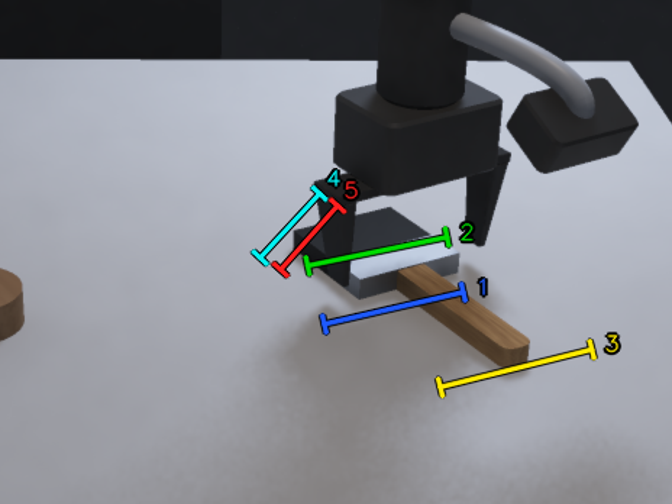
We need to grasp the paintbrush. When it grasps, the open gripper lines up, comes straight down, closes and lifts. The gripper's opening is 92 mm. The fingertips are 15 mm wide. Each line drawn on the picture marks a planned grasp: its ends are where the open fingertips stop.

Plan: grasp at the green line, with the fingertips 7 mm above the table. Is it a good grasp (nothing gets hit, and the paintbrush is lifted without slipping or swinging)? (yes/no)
yes
